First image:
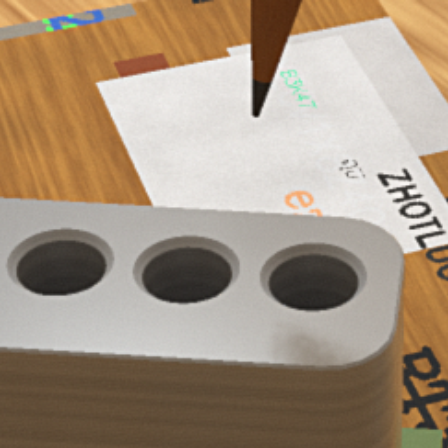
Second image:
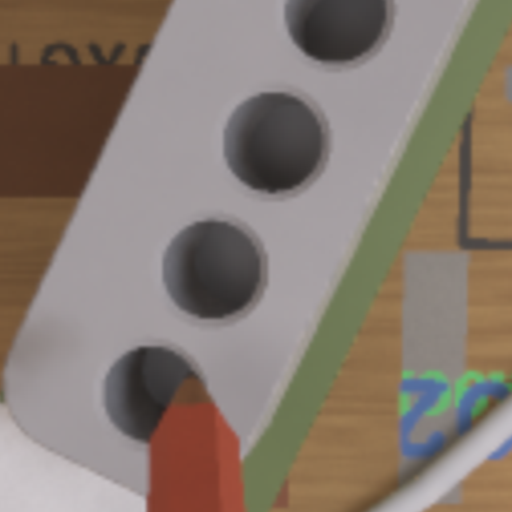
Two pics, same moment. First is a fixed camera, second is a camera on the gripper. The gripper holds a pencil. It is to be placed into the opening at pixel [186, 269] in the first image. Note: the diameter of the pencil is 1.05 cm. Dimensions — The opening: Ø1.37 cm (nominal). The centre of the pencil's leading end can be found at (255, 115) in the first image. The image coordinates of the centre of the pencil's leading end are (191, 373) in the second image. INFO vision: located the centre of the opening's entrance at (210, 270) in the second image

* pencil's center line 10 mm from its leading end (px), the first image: (266, 50)
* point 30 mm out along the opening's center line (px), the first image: (171, 102)
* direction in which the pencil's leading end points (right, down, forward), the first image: [-0.20, 0.81, 0.55]
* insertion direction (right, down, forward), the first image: [-0.01, 0.69, 0.72]
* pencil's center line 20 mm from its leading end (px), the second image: (193, 430)
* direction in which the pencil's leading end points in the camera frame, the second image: [0.00, -0.37, 0.93]
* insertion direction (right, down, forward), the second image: [0.12, -0.12, 0.98]
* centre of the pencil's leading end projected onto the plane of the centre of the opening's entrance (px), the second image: (212, 358)
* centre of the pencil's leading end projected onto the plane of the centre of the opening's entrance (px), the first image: (262, 250)

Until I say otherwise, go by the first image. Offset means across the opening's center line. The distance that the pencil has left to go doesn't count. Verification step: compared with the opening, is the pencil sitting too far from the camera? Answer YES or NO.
YES

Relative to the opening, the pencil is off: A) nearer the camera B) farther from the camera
B

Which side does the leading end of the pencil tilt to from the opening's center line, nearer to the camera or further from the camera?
nearer

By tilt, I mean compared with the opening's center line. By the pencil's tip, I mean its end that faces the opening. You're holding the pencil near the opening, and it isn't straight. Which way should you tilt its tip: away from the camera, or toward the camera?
away

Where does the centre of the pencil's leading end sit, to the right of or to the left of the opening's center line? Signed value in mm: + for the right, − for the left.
11.7

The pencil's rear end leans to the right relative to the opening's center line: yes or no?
yes

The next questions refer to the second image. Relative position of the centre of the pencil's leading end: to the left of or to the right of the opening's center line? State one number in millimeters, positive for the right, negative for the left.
0.3
